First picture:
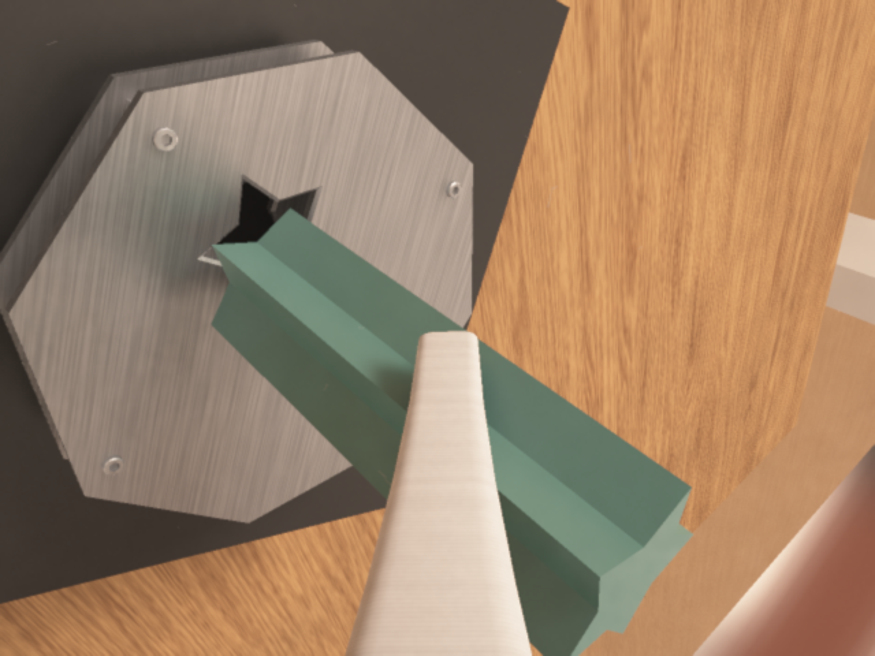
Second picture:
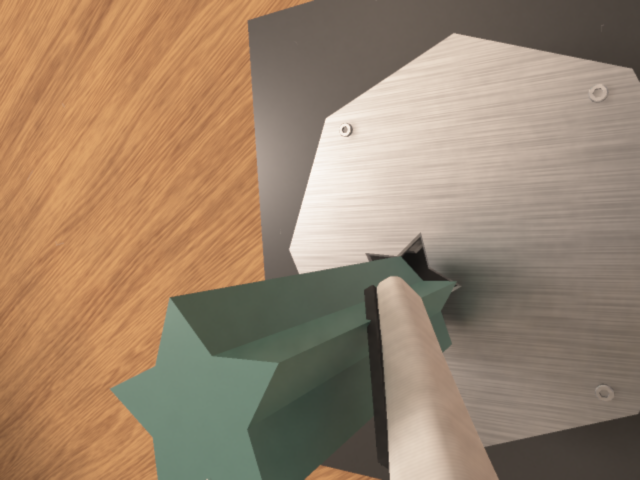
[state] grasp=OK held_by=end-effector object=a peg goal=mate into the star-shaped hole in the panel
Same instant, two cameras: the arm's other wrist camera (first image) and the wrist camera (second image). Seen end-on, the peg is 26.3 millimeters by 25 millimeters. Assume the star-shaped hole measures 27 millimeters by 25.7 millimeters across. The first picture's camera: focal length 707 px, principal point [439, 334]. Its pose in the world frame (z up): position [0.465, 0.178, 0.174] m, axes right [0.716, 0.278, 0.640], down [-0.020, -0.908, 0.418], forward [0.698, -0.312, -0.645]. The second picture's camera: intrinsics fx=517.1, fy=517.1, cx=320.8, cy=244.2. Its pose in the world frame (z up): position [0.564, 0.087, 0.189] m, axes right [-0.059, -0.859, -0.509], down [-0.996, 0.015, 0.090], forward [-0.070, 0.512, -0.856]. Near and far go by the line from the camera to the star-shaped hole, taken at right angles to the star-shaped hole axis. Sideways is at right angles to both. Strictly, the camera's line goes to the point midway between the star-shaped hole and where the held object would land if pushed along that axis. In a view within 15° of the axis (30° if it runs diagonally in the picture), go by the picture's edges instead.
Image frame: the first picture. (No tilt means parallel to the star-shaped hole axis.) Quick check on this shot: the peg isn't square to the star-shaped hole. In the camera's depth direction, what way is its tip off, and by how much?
Toward the camera, 4.4°

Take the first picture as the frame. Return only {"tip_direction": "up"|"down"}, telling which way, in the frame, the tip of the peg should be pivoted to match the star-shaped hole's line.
{"tip_direction": "down"}

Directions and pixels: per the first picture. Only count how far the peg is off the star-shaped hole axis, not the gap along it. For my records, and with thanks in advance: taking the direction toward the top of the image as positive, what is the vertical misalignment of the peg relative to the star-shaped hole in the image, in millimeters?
-6.1 mm

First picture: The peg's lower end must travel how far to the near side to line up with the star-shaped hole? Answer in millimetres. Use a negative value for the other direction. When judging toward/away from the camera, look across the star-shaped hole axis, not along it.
-1.9

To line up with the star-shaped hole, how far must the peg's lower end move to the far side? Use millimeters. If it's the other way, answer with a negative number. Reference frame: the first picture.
1.9

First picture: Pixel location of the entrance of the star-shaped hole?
[271, 240]

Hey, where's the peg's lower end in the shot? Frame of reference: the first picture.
[266, 275]

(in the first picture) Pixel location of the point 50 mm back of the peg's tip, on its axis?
[437, 417]

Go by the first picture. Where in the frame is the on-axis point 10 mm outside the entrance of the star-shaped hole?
[296, 257]

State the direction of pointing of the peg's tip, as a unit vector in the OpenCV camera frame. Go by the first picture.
[-0.66, -0.48, 0.59]

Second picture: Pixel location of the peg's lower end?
[412, 306]

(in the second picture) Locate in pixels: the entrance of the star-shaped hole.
[406, 284]

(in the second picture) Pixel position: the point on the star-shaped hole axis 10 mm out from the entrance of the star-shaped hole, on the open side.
[393, 290]

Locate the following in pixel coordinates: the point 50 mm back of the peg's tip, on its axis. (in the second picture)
[329, 347]

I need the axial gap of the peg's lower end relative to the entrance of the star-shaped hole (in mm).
8.2 mm

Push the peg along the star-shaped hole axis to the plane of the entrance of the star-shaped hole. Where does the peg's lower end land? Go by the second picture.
[422, 301]

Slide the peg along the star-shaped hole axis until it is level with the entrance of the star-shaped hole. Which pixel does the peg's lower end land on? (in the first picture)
[246, 260]

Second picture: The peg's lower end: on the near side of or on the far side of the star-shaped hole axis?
near side

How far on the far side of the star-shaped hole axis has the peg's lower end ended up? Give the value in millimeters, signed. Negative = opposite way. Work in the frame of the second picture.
-2.0
